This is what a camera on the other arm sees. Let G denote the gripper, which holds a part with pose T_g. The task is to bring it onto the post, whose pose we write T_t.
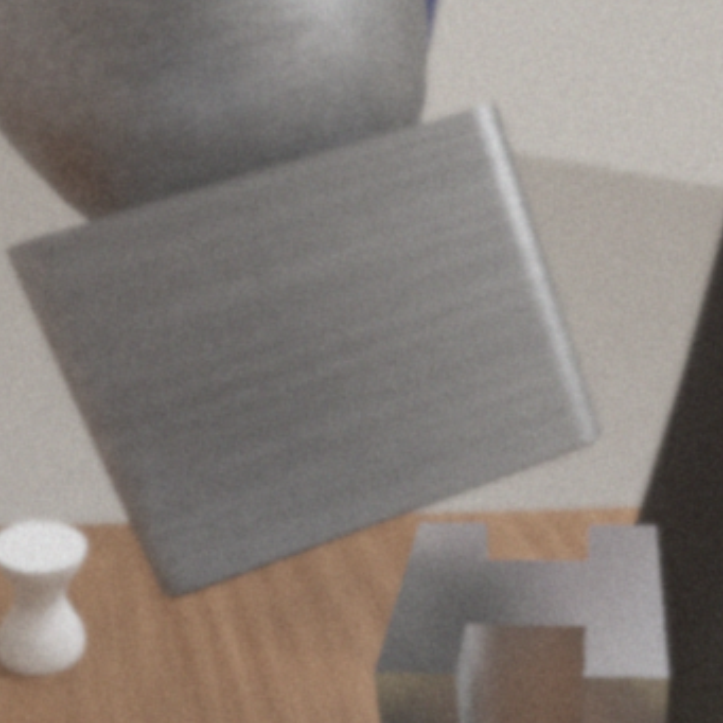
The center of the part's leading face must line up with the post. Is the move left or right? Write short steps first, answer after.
Leading end at x=381, y=485, post at x=530, y=591
Gap along the axis ≈ 8.9 mm
Pushed straight on, it lands at x=393, y=588
Its miss has a component of 136.7 px left
Scale that way ≈ 13.44 px/mm
Offset = 136.7 / 13.44 = 10.2 mm
Final answer: Right
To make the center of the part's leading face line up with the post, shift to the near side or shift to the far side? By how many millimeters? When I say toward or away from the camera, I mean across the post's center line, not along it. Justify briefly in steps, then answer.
Leading end at x=381, y=485, post at x=530, y=591
Gap along the axis ≈ 8.9 mm
Pushed straight on, it lands at x=393, y=588
Its miss has a component of 12.6 px to the far side
Scale that way ≈ 7.52 px/mm
Offset = 12.6 / 7.52 = 1.7 mm
Final answer: Near side, 1.7 mm
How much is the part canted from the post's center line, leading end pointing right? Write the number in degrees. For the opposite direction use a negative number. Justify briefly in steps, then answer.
Leading end at x=381, y=485
20 mm back along its center line: x=273, y=203
If it were straight, that would be at x=350, y=196
The difference has a component of 88.8 px left
At about 16.24 px/mm, that's 88.8 / 16.24 = 5.5 mm
Its rear end leans asin(5.5 / 20) = 16° that way, so its leading end points right
Final answer: +16
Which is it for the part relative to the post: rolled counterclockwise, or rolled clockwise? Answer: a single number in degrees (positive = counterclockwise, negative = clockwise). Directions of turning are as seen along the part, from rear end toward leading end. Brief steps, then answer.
Across its leading end, its midline runs from x=189, y=555 to x=560, y=419
Matched to the post, that would run from x=206, y=538 to x=565, y=428
So it's rolled about 19° counterclockwise
Final answer: +19
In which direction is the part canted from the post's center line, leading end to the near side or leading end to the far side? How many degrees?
Near side, 18 degrees
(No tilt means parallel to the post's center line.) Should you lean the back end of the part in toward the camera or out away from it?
toward
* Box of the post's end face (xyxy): [375, 522, 666, 676]
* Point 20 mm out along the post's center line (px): x=523, y=337
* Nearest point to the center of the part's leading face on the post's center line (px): x=527, y=487
